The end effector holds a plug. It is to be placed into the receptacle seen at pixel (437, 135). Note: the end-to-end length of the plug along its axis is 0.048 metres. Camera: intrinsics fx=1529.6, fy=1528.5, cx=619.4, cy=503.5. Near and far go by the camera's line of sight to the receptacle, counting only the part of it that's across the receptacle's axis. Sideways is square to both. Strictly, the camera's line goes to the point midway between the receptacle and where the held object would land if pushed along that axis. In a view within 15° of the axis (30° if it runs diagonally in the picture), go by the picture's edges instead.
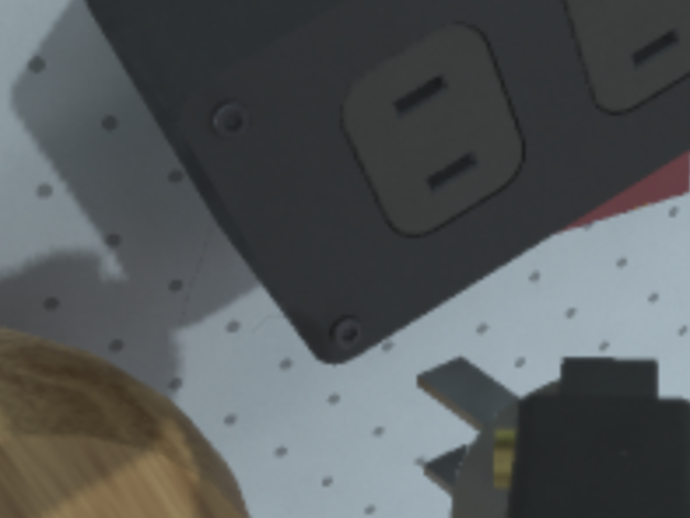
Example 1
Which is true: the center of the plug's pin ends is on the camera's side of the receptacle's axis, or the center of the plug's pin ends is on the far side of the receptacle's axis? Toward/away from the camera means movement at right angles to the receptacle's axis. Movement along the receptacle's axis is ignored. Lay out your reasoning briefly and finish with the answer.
Tip at [440, 414], receptacle at [437, 135]
Gap along the axis ≈ 33.4 mm
Pushed straight in, it lands at [323, 266]
Its miss has a component of 24.3 px away from the camera
Scale that way ≈ 6.18 px/mm
Offset = 24.3 / 6.18 = 3.9 mm
Answer: far side

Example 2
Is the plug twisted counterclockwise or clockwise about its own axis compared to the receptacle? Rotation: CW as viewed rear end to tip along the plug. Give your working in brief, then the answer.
Across its tip, its midline runs from [418, 424] to [461, 404]
Matched to the receptacle, that would run from [420, 431] to [459, 397]
So it's rolled about 20° clockwise
Answer: clockwise

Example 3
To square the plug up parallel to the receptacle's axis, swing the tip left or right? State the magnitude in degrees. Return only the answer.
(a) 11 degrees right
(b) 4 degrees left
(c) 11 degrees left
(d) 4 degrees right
a
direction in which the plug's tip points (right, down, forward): [-0.66, -0.49, 0.57]
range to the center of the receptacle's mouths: 20.3 cm
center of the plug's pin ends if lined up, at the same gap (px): [568, 270]
